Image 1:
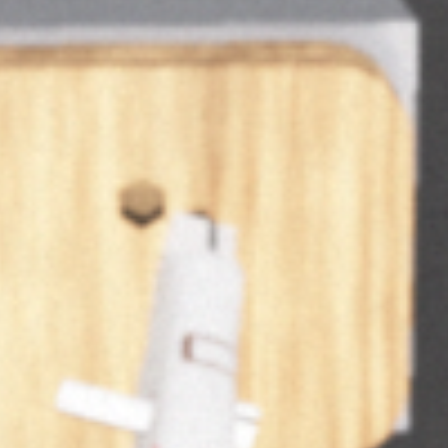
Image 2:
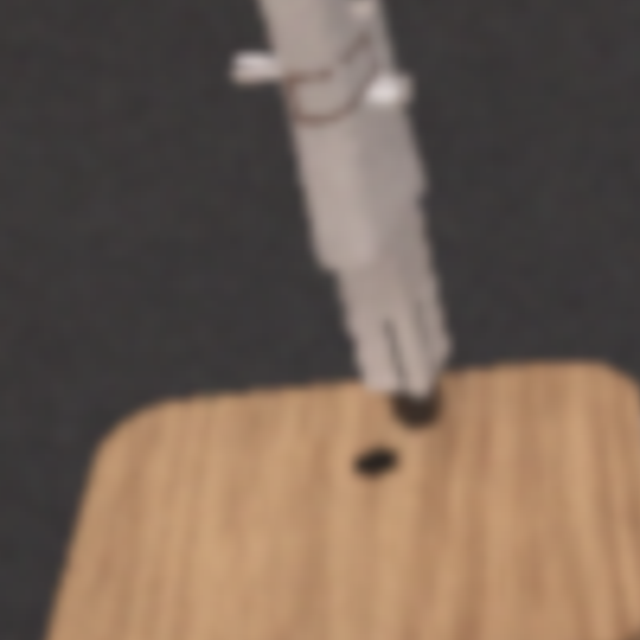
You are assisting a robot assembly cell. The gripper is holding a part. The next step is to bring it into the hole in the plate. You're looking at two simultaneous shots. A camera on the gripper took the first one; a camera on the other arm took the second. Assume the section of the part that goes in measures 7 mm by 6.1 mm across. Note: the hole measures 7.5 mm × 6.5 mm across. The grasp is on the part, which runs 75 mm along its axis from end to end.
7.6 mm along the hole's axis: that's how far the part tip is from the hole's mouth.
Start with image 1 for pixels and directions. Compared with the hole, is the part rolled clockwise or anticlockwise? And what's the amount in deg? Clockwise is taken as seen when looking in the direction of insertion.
Clockwise, 16°
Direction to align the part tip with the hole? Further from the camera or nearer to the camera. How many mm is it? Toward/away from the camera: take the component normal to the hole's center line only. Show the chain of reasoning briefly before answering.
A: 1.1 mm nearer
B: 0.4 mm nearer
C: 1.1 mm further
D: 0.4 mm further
Image 1: tip at (196, 232), hole at (142, 203)
Image 2: tip at (420, 416), hole at (376, 462)
Let g be the gap along the axis, d the offset away from image 1's camera, and s the offset to the right in image 1
s ≈ 6.9 mm
In image 1 it looks 3.4 mm out along the axis: 0.35 g + 0.94 d - 0.04 s = 3.4
In image 2 it looks 4.6 mm out along the axis: 0.79 g - 0.6 d - 0.11 s = 4.6
Solving: g = 7.6 mm, d = 1.1 mm
Final answer: A
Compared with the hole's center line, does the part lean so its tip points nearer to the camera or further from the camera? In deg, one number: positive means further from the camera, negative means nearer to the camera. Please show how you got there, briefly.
If it were straight, the part would be seen about 22° from end-on
It's seen about 22° from end-on
Its rear end leans 22 - 22 = 0°
Final answer: 0
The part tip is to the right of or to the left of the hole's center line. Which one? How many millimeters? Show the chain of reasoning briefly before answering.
Tip at (196, 232), hole at (142, 203)
Gap along the axis ≈ 7.6 mm
Pushed straight in, it lands at (194, 210)
Its miss has a component of 52.5 px to the right
Scale that way ≈ 7.59 px/mm
Offset = 52.5 / 7.59 = 6.9 mm
Final answer: Right, 6.9 mm
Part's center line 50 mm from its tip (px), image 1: (182, 429)
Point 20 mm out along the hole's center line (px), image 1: (140, 263)
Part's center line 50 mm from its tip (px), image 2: (337, 63)
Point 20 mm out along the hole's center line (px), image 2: (351, 337)
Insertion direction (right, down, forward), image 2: [0.06, 0.78, 0.62]
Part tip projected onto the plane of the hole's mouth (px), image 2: (428, 462)
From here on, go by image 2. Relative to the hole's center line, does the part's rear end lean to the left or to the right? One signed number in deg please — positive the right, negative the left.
-3
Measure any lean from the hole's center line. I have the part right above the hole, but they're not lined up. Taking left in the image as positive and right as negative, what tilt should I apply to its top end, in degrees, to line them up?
-3°
